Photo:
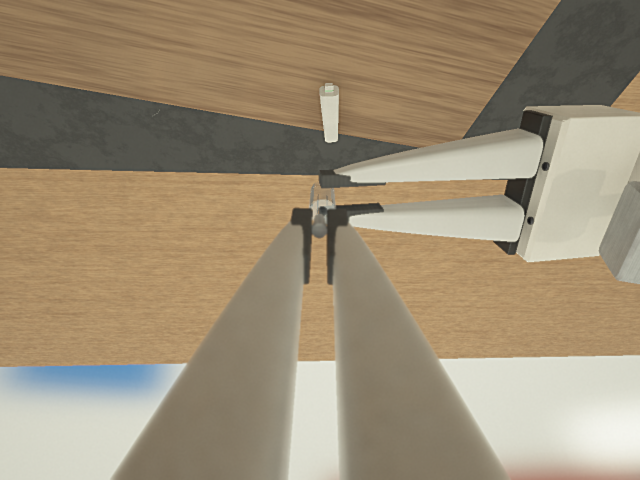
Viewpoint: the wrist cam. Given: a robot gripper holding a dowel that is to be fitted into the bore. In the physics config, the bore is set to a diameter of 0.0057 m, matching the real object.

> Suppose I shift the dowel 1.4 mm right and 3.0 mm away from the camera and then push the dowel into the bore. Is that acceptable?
No. Swing the dowel's tail end 20.4 degrees away from the camera, pivoting on its tip. Then make that move, and slide it straight in.
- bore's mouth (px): (322, 211)
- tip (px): (319, 219)
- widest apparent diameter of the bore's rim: 11 px
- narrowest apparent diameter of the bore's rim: 10 px
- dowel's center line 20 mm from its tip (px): (319, 223)
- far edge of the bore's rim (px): (322, 216)
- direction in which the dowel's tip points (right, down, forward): [-0.02, -0.12, 0.99]
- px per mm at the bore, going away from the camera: 1.7
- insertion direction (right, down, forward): [-0.01, -0.46, 0.89]
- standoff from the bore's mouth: 15.7 mm
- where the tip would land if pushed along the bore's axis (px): (319, 206)
